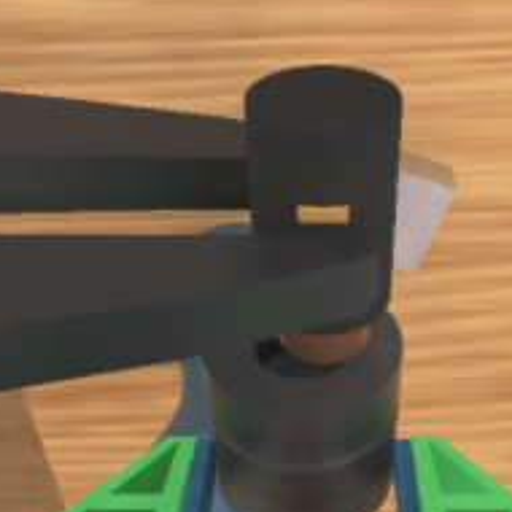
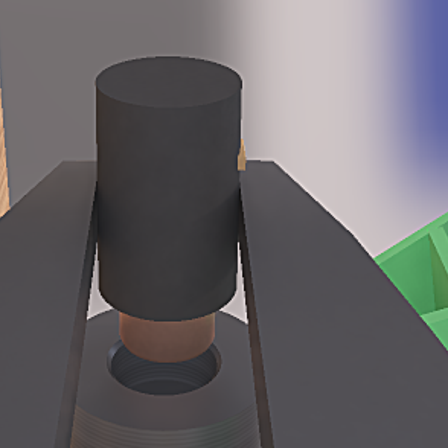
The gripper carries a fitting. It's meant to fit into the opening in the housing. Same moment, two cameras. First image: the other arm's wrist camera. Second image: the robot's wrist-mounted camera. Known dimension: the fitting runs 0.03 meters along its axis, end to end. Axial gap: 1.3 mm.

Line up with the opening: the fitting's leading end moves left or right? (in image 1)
left

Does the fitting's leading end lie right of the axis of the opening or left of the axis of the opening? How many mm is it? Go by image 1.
2.4 mm right

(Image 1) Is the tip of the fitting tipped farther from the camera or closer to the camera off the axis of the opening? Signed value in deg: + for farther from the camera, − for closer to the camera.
0

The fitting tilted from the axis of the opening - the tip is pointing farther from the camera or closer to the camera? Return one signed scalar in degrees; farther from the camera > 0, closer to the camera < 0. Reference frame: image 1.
0

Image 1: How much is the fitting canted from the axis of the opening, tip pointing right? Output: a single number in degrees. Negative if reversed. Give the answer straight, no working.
0

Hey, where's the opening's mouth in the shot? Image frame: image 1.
(302, 341)

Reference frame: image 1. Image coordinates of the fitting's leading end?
(323, 334)

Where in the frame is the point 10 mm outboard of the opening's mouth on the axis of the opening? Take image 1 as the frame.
(301, 273)

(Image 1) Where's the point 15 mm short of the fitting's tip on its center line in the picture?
(323, 227)

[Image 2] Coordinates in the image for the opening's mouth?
(163, 359)

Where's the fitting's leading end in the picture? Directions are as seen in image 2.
(167, 336)

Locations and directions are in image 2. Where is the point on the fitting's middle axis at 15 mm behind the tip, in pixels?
(168, 212)

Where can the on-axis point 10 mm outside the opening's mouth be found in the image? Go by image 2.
(164, 277)

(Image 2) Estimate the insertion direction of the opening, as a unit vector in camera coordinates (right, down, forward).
[-0.01, 0.96, 0.27]

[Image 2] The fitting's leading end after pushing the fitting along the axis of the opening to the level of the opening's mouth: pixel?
(167, 346)

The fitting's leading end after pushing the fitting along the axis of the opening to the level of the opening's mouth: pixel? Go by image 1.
(323, 343)

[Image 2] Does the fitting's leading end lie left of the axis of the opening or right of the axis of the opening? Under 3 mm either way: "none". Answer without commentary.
none
